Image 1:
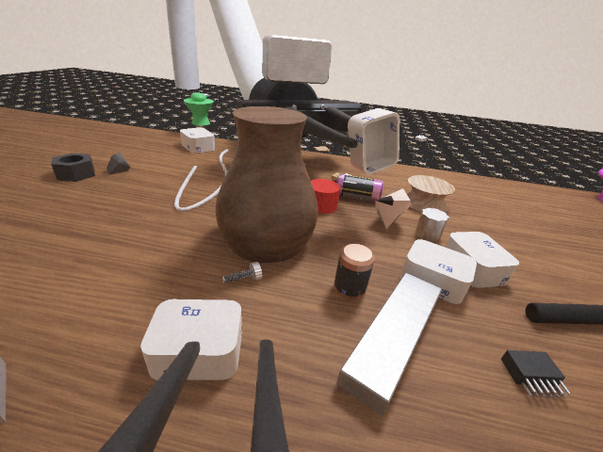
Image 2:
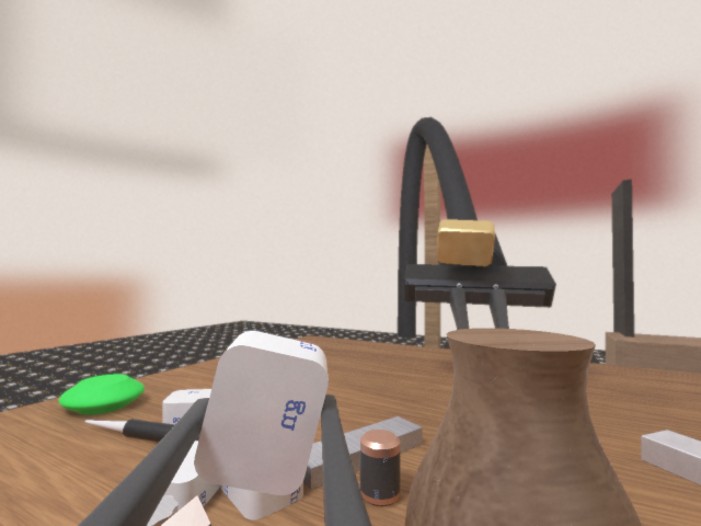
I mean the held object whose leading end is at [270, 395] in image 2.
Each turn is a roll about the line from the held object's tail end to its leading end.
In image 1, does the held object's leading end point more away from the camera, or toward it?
toward
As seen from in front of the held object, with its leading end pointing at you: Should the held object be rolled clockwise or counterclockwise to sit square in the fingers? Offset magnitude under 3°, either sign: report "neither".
clockwise
